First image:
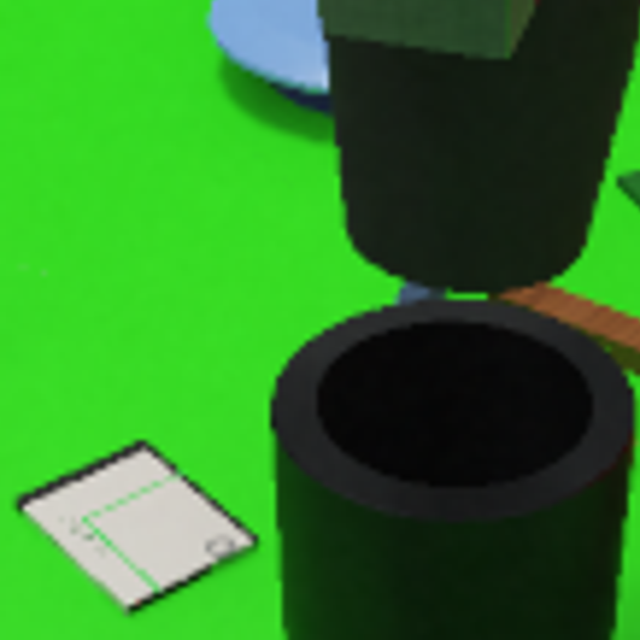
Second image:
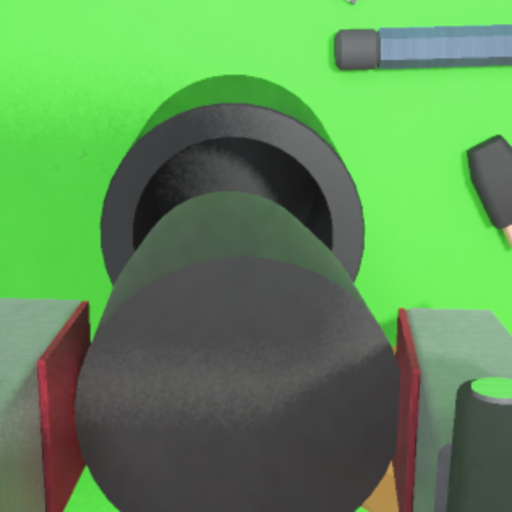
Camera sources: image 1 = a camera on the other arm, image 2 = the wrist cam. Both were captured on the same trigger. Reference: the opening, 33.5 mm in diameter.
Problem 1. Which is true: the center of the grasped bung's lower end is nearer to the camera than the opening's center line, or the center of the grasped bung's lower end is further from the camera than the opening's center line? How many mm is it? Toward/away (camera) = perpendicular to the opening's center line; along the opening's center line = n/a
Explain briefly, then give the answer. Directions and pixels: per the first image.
The first image: leading end at x=466, y=228, opening at x=454, y=399
The second image: leading end at x=229, y=282, opening at x=233, y=237
Let g be the gap along the axis, d the offset away from the first image's camera, and s the offset to the right in the first image
s ≈ 0.8 mm
In the first image it looks 19.0 mm out along the axis: 0.8 g + 0.6 d = 19.0
In the second image it looks -0.4 mm across the axis (right is positive): 0.96 d + 0.28 s = -0.4
Solving: g = 24.2 mm, d = -0.7 mm
Final answer: 0.7 mm nearer
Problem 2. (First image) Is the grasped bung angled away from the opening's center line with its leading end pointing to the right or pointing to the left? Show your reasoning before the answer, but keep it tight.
Leading end at x=466, y=228
10 mm back along its center line: x=472, y=147
If it were straight, that would be at x=468, y=148
The difference has a component of 3.8 px to the right
At about 9.25 px/mm, that's 3.8 / 9.25 = 0.4 mm
Its rear end leans asin(0.4 / 10) = 2° that way, so its leading end points to the left
Final answer: Left
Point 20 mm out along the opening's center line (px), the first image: x=458, y=257
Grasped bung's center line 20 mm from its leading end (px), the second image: x=233, y=329
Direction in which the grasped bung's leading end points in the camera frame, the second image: [-0.08, -0.33, 0.94]
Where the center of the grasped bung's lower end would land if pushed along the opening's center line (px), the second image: x=230, y=242
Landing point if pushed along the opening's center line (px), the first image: x=461, y=403
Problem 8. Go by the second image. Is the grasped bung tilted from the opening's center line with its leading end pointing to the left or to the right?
Left
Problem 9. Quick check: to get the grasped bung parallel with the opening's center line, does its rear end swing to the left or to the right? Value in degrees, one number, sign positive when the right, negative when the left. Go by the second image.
-2
